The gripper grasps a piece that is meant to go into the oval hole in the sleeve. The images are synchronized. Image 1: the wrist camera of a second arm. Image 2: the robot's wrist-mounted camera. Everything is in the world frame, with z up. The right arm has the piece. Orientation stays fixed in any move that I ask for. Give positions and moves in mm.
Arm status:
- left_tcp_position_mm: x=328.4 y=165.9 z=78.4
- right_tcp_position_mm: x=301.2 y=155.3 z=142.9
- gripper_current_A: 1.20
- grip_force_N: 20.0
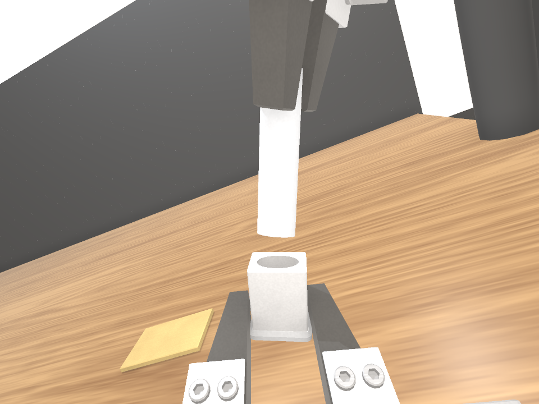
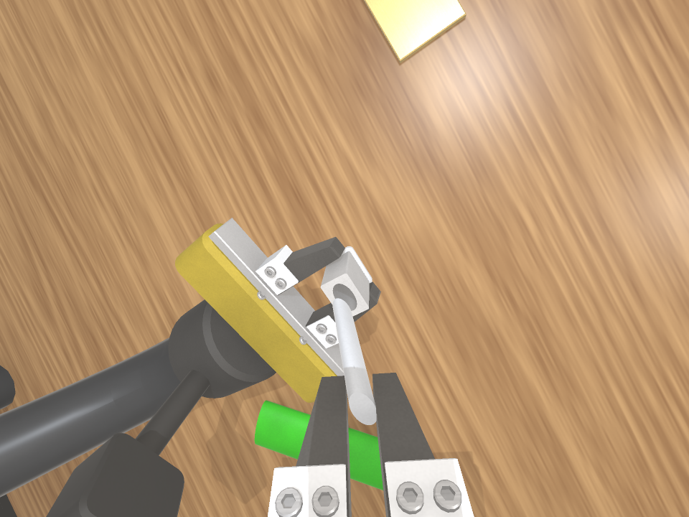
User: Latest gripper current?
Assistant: 1.20 A

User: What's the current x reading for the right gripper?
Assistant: 301.2

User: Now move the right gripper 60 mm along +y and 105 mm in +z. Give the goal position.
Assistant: x=301.2 y=215.3 z=247.9
